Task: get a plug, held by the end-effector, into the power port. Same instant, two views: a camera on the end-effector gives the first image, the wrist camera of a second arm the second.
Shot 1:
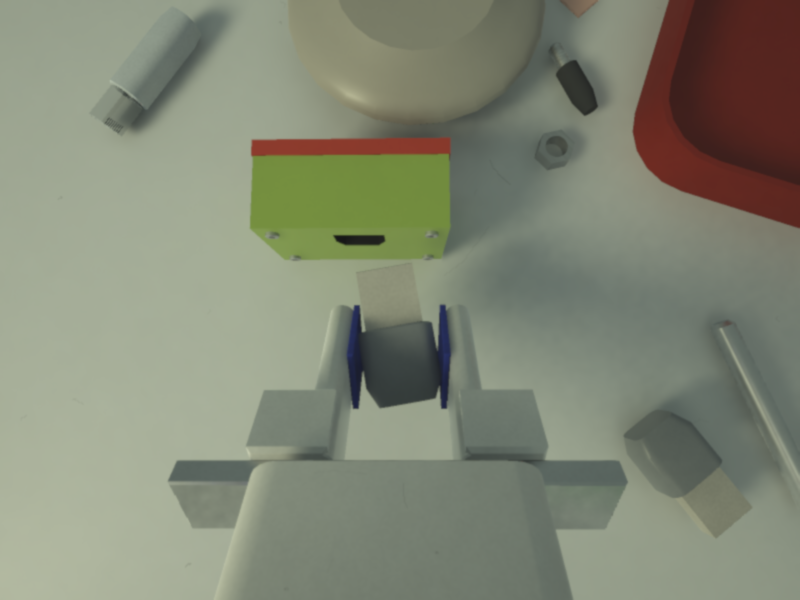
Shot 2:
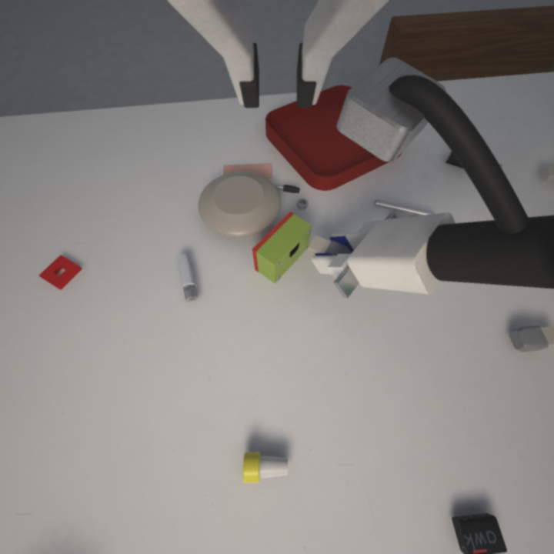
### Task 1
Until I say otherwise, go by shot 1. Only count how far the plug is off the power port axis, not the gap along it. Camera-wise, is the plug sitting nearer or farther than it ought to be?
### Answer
nearer

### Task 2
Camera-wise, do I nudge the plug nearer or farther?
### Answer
farther

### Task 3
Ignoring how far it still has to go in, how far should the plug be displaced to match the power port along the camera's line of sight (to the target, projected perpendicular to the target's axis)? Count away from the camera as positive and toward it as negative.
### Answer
+15.1 mm

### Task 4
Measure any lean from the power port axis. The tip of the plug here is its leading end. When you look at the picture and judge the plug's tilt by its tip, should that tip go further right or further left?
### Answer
The tip should go further right.

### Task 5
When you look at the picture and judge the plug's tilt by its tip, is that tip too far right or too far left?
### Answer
The tip is too far left.

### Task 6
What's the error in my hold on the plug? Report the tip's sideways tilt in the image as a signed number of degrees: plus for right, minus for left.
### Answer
-10°

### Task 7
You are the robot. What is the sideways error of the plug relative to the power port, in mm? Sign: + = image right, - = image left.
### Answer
+7.9 mm
